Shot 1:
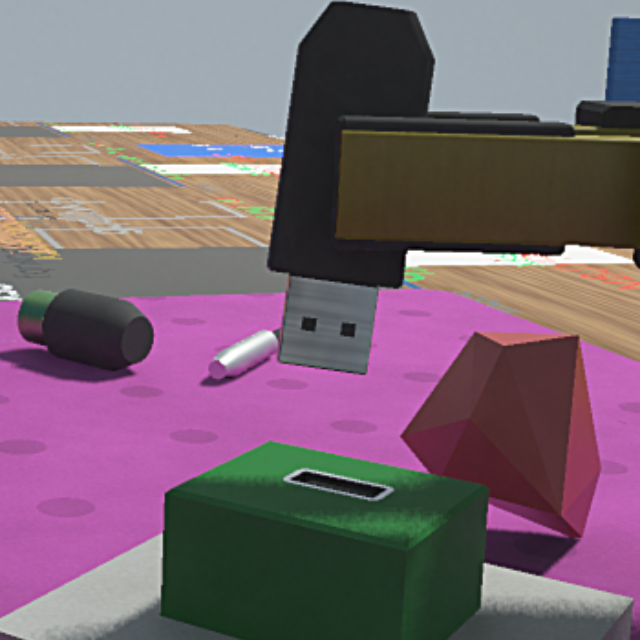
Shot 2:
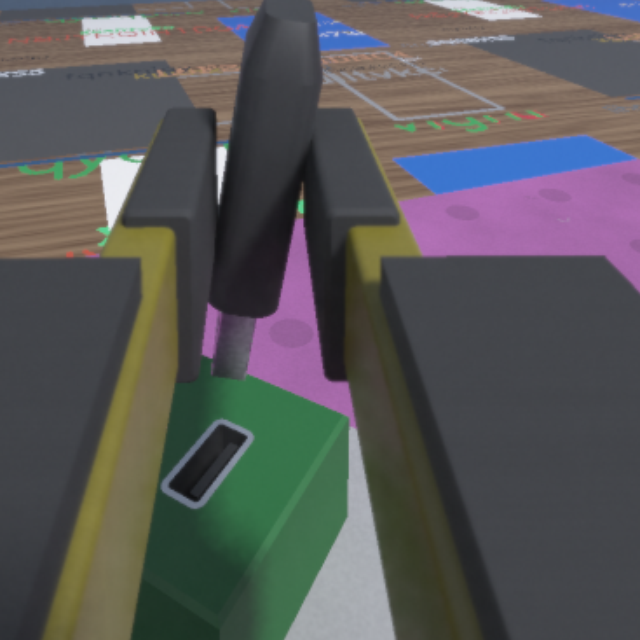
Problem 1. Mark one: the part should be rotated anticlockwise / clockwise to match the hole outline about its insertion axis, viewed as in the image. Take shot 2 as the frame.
clockwise
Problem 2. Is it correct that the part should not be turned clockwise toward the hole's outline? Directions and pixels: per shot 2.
No
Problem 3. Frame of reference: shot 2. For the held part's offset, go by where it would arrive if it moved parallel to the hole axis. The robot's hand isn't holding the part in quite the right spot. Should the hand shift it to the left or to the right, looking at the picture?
It should shift it to the left.
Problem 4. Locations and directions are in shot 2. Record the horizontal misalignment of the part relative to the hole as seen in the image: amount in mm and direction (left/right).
3.1 mm right
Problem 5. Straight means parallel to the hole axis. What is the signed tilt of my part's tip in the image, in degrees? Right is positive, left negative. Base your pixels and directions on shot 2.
-9°
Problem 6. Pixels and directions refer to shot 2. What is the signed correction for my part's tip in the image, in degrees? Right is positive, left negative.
9°
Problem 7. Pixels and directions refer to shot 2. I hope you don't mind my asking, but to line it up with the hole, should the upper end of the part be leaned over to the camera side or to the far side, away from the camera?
Far side
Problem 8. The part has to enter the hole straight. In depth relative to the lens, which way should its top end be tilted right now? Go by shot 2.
Away from the lens
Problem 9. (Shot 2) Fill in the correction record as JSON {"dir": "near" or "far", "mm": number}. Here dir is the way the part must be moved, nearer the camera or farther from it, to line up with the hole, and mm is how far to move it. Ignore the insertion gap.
{"dir": "near", "mm": 2.7}
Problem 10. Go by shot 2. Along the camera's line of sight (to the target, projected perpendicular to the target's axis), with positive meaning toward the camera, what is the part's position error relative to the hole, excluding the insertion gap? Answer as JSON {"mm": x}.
{"mm": -2.7}
